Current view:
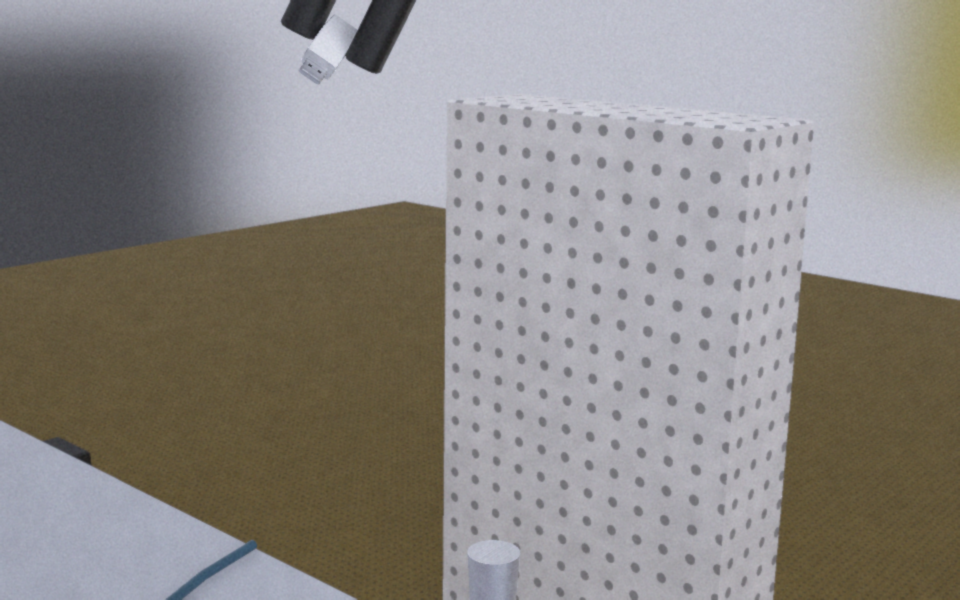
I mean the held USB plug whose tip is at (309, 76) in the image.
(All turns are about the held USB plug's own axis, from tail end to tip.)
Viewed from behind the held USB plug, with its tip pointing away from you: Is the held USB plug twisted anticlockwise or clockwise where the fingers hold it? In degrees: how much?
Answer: Anticlockwise, 11°
